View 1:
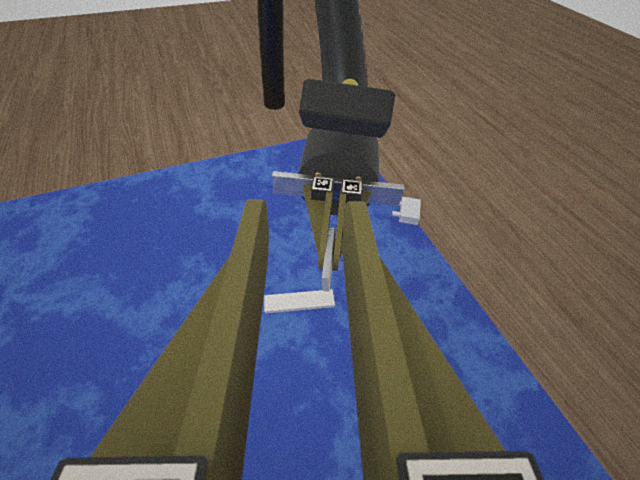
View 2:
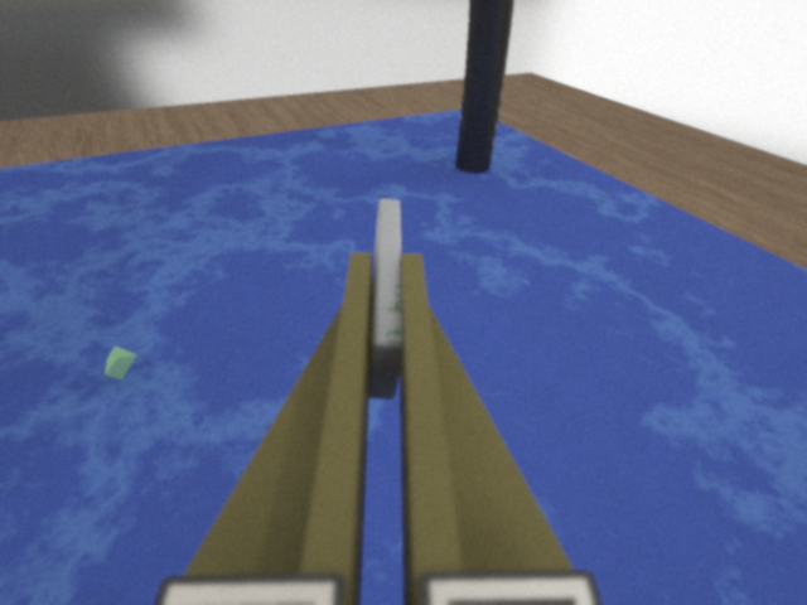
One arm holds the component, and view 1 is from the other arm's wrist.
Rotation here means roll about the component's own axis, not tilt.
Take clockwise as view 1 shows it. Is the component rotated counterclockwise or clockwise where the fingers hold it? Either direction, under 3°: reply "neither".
Counterclockwise
